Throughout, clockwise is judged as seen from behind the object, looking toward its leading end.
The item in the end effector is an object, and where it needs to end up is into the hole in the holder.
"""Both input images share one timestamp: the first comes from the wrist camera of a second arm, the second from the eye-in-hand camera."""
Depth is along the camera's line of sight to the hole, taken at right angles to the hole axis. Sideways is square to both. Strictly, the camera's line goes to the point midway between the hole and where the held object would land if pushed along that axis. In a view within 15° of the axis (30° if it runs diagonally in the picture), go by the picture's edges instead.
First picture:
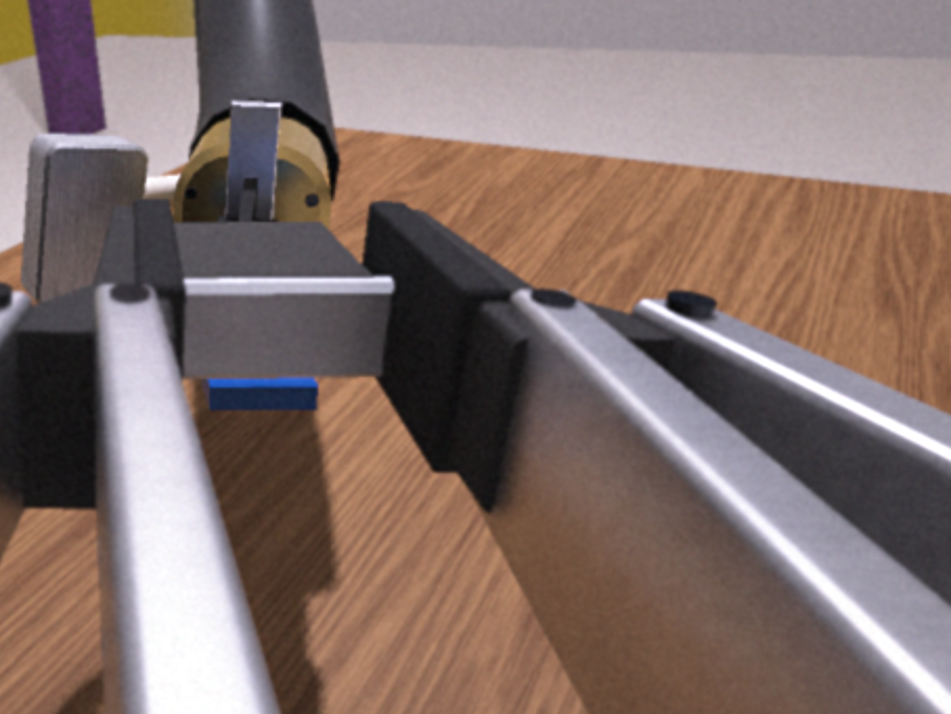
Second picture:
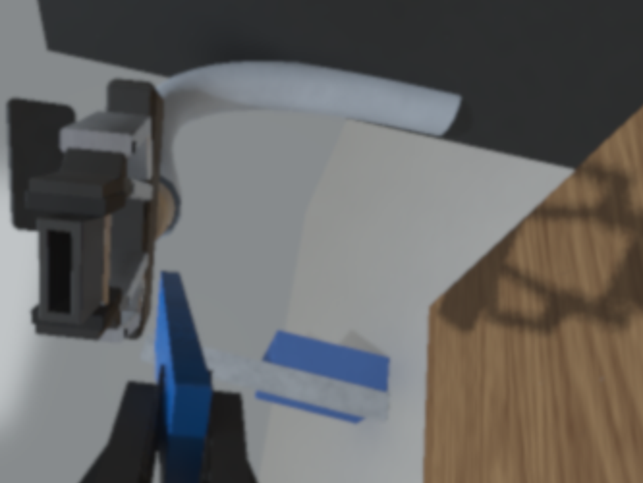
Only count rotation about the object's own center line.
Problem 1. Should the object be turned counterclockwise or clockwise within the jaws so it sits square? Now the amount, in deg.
0 degrees
